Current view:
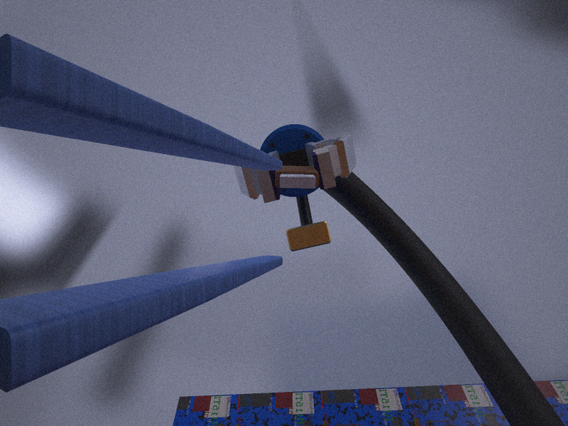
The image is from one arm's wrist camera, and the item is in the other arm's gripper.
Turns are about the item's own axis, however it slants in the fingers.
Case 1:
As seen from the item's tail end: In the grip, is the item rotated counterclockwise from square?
Yes
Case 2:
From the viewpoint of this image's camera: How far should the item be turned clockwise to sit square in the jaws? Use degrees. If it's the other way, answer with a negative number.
-15
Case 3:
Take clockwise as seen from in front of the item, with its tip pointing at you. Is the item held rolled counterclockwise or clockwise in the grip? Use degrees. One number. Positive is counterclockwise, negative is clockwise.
-15
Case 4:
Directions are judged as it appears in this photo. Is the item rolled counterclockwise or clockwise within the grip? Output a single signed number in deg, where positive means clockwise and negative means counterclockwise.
15
